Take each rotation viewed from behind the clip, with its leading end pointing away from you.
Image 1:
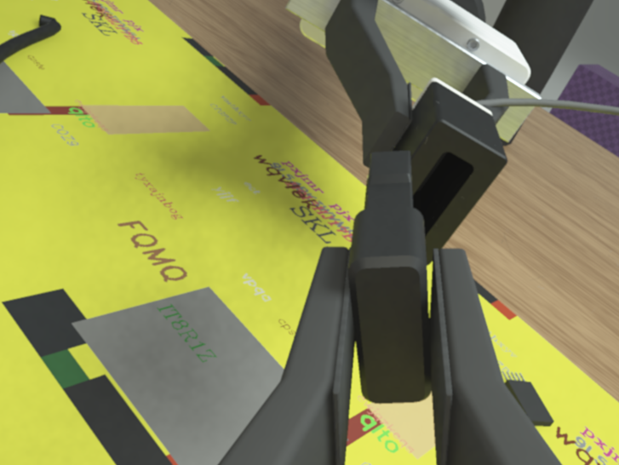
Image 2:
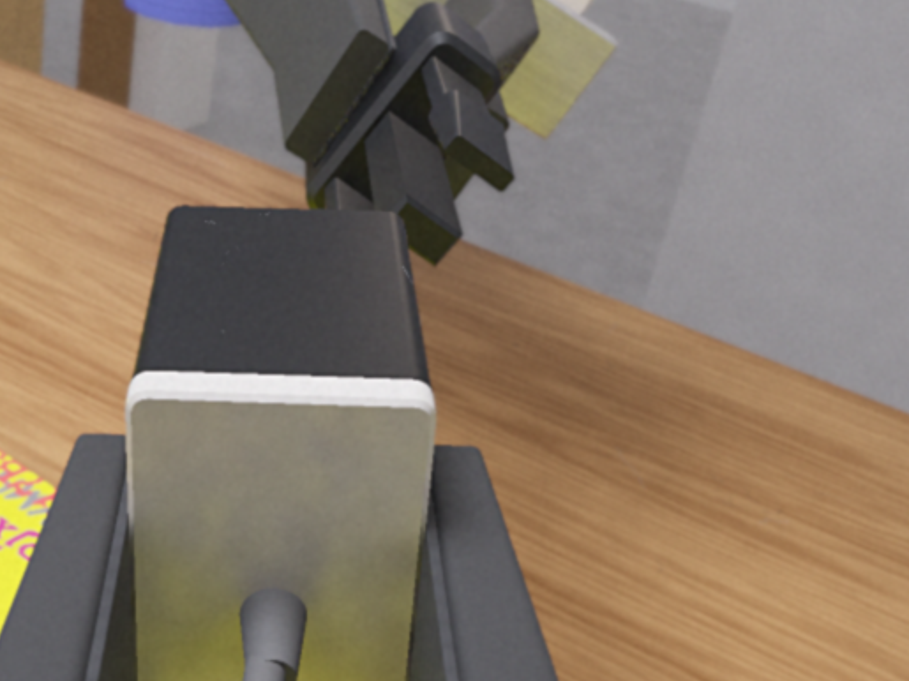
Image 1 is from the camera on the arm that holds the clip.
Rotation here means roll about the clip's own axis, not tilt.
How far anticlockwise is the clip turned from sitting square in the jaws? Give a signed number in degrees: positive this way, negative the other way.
4
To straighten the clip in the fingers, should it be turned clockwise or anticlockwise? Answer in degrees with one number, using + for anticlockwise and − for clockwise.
-4
